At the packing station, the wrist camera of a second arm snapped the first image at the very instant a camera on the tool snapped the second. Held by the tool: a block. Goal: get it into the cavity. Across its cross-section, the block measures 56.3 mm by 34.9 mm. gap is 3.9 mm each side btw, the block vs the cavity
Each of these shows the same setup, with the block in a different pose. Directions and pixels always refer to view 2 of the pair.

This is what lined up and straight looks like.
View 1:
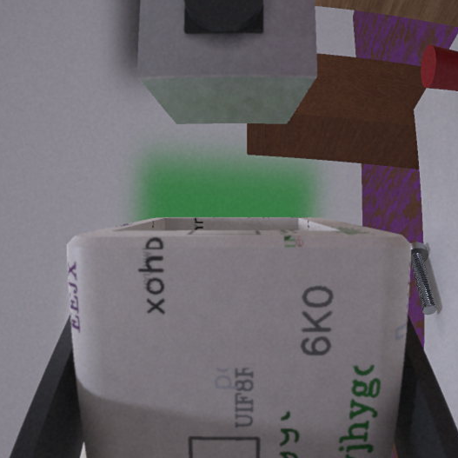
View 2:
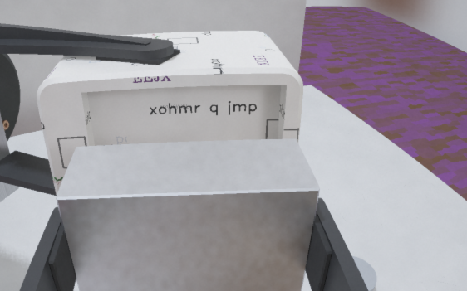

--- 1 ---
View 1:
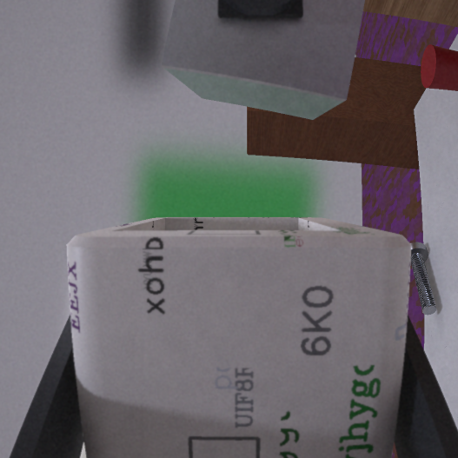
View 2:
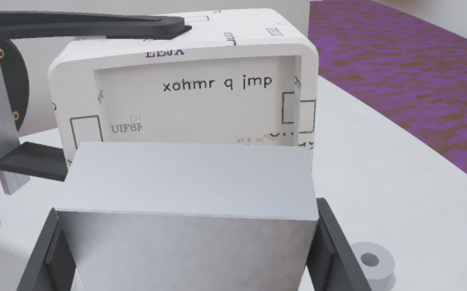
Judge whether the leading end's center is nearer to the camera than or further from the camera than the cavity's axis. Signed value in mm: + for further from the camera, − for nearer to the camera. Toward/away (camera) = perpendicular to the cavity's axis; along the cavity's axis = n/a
6.3
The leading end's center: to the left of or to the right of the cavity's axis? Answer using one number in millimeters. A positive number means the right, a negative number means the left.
-4.2
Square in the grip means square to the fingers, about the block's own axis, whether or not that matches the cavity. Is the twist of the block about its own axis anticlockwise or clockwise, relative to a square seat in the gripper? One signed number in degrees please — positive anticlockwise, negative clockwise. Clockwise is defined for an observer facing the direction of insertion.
1
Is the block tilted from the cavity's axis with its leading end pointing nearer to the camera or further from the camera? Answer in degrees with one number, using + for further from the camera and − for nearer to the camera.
-11
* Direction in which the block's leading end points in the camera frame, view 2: [0.09, -0.71, 0.69]
